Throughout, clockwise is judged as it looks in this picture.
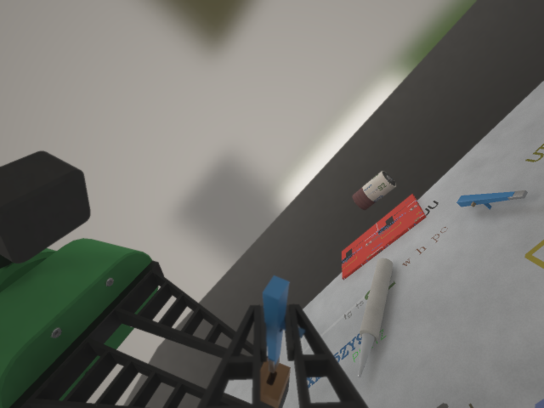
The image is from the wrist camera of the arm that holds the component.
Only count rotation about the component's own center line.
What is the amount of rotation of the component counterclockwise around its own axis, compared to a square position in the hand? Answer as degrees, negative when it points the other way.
-29
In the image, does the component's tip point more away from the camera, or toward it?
away
